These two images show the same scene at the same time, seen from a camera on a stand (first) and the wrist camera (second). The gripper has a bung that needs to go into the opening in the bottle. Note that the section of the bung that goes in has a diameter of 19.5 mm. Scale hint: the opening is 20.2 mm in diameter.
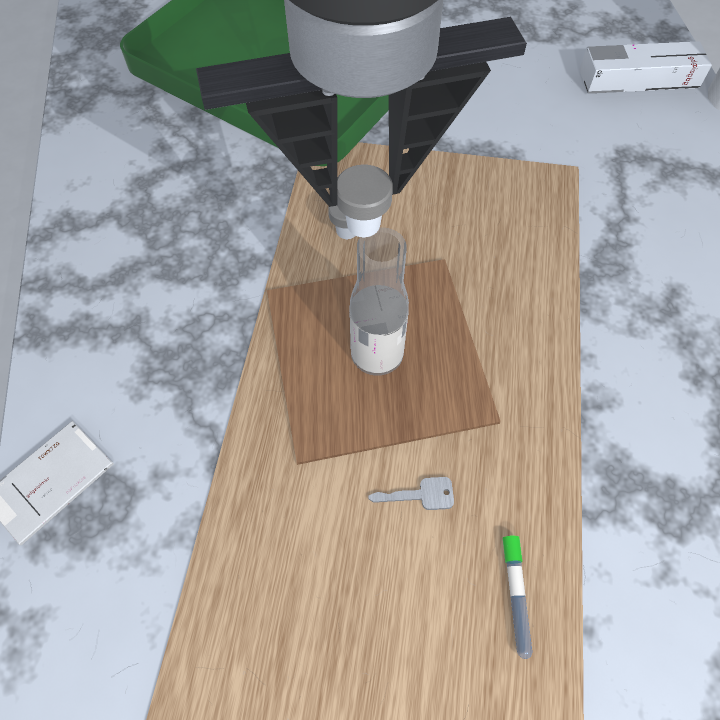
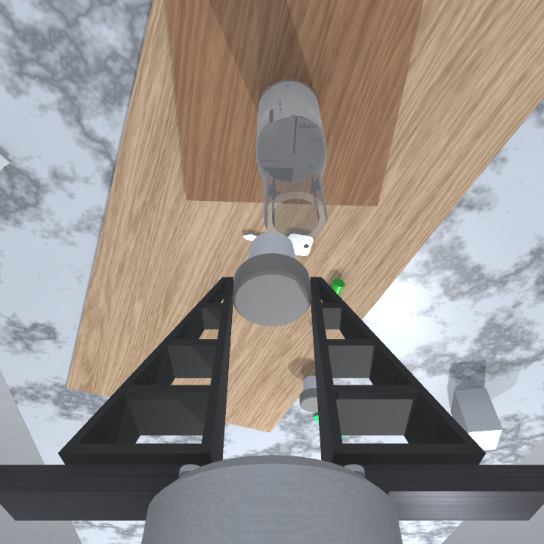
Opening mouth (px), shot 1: (381, 246)
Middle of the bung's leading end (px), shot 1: (363, 224)
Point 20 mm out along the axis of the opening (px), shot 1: (382, 222)
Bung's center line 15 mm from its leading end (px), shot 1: (363, 204)
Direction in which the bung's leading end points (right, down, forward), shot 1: [0.00, 0.48, 0.88]
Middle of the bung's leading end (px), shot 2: (271, 249)
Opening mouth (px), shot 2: (295, 218)
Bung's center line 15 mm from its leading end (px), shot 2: (271, 275)
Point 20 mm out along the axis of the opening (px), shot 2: (297, 248)
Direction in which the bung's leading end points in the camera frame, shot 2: [0.00, -0.67, 0.75]
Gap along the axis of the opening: 21 mm
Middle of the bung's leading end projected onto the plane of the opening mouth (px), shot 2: (271, 218)
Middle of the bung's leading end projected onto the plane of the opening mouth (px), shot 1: (363, 250)

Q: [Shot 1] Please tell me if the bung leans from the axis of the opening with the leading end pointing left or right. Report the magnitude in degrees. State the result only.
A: 0°

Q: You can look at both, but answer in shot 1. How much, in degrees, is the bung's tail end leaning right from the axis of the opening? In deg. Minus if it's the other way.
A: 0

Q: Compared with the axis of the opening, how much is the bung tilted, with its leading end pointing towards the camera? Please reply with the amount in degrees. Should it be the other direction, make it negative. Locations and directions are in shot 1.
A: 0
